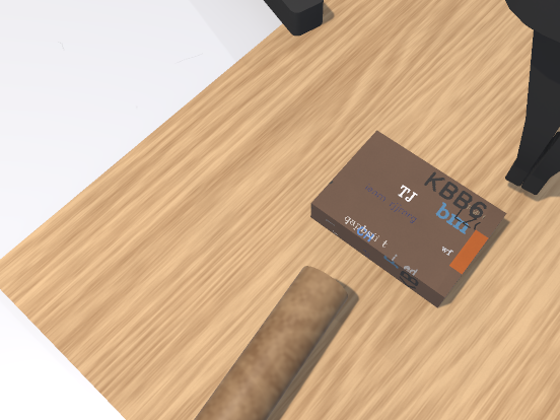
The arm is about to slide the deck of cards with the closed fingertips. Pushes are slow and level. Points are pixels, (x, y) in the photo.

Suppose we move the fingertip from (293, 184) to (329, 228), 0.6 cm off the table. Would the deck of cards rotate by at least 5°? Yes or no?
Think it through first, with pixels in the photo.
In the photo, it goes mostly down.
The center of mass is at (405, 215).
The push's line passes left of the center of mass.
Pushing down, left of the center of mass, turns it counterclockwise.
Answer: Yes
